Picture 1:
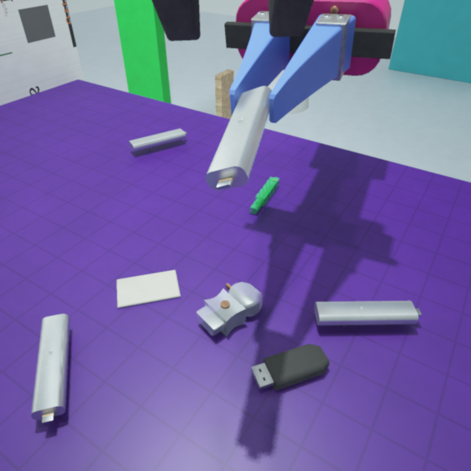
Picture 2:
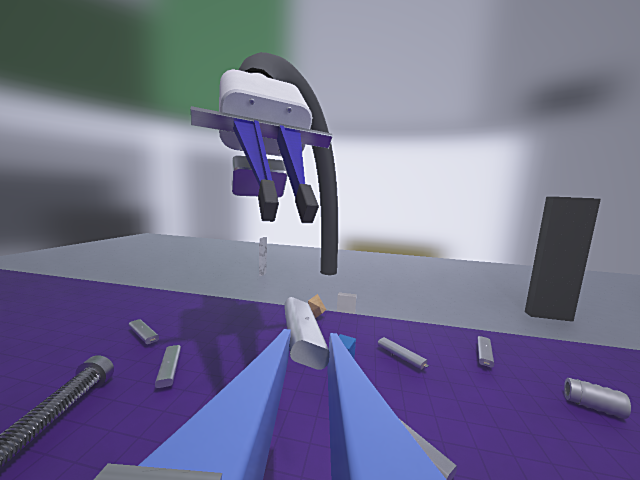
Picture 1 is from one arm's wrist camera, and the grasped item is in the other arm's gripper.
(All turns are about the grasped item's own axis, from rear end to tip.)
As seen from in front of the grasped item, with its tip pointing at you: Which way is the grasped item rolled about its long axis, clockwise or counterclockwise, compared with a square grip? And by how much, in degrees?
Counterclockwise, 19.5°
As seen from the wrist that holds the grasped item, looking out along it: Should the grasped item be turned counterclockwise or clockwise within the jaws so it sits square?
Counterclockwise
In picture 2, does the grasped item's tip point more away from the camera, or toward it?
Away
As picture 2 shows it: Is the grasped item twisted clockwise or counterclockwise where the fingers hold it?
Clockwise
